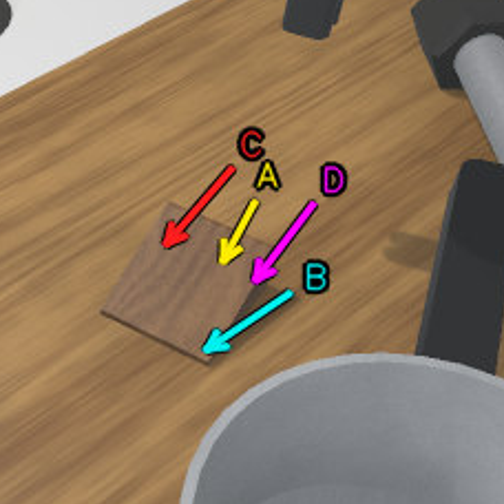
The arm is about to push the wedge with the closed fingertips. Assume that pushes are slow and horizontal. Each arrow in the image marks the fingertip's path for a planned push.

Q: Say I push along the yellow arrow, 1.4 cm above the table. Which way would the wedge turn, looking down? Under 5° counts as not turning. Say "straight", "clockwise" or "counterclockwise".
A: clockwise
